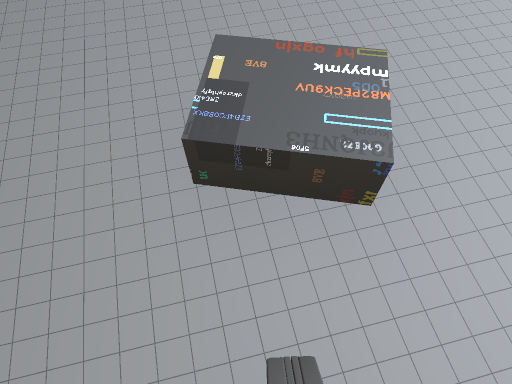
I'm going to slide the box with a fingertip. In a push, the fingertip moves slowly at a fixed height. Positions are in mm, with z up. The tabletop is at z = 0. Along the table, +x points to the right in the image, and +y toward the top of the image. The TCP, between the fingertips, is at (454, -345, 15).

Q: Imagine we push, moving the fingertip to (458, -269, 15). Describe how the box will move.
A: It slides along with almost no turn.
